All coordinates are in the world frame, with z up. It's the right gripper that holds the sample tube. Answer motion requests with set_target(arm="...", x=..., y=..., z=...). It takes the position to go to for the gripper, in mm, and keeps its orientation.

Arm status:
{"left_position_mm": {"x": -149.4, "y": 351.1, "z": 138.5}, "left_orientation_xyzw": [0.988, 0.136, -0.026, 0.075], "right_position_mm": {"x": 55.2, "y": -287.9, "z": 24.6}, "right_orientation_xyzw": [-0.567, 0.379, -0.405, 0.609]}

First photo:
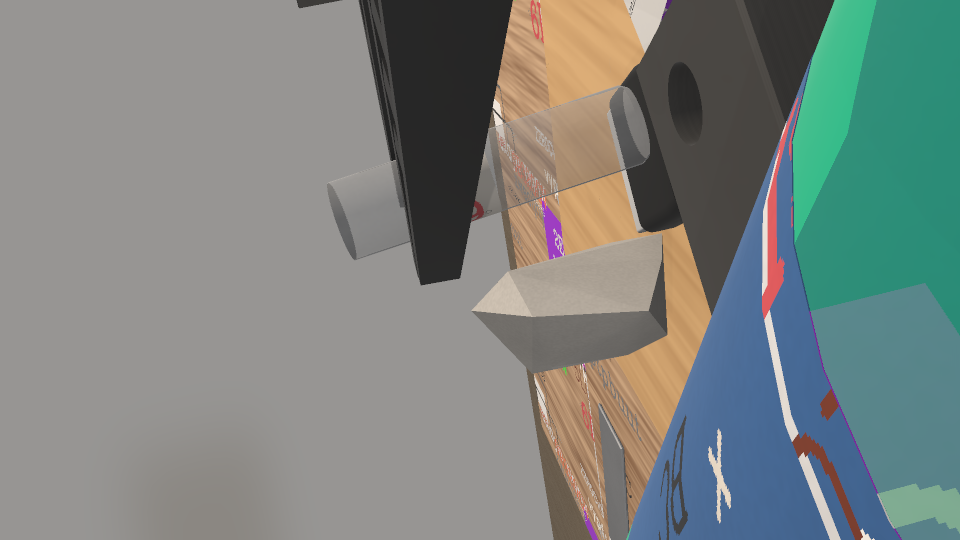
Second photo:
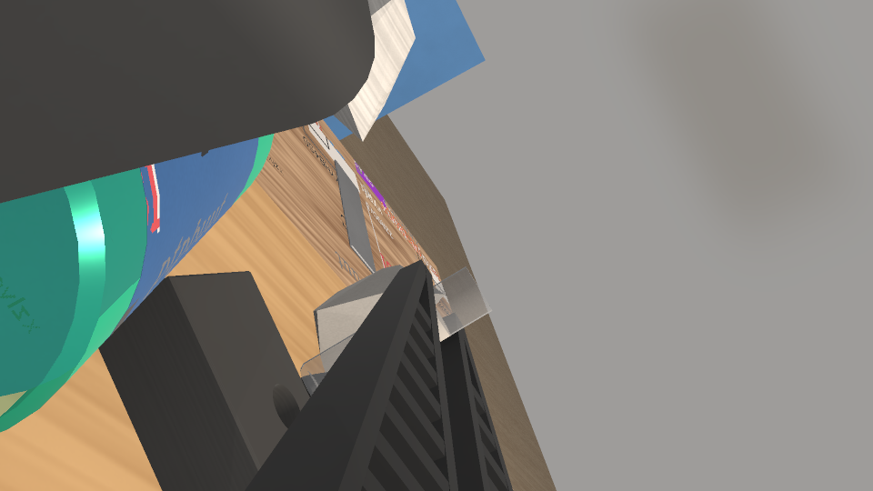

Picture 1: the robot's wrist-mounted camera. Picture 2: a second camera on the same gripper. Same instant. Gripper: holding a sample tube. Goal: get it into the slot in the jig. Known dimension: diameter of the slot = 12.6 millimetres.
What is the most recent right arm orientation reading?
[-0.567, 0.379, -0.405, 0.609]
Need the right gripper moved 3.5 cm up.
set_target(arm="right", x=55.2, y=-287.9, z=59.6)
